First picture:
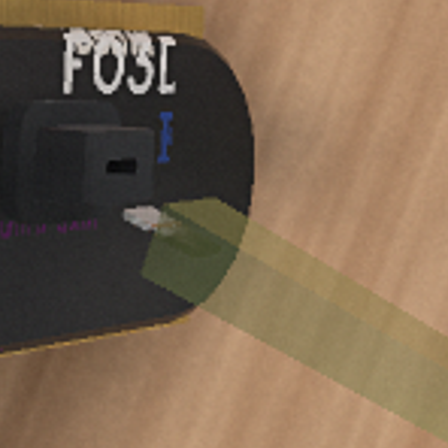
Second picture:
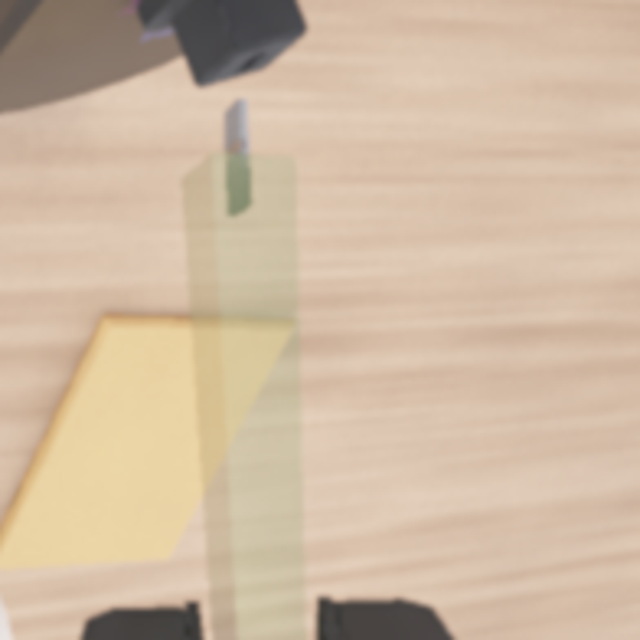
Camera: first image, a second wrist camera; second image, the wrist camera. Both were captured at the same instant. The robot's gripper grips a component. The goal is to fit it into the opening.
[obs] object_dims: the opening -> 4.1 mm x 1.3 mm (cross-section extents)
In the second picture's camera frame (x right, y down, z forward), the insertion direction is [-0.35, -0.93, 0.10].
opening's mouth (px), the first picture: (123, 167)
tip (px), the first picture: (137, 211)
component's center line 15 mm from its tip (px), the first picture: (280, 294)
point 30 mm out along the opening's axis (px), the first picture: (445, 200)
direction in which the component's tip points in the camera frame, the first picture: [-0.81, -0.39, 0.44]
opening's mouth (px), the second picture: (252, 62)
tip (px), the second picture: (235, 105)
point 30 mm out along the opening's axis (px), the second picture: (404, 463)
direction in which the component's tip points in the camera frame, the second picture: [-0.04, -0.97, 0.23]
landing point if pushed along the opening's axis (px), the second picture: (220, 66)
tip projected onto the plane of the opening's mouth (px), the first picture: (108, 208)

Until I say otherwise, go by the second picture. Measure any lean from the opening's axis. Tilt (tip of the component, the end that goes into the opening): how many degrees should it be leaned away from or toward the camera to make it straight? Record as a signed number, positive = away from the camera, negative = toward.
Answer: -9.1°

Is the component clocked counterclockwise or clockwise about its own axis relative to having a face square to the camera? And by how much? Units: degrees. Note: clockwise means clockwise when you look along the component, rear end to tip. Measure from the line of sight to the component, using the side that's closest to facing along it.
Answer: Can't tell exactly from this view: probably between 26.0 deg clockwise and 4.0 deg counterclockwise. A closer look or another angle would help.

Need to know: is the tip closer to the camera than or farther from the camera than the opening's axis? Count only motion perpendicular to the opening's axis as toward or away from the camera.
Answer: closer

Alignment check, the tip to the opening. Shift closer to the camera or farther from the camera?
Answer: farther

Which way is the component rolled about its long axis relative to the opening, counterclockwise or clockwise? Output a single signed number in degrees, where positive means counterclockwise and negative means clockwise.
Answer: 1.4

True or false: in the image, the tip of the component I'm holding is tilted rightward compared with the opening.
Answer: True

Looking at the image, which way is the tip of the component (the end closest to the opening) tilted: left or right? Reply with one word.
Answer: right
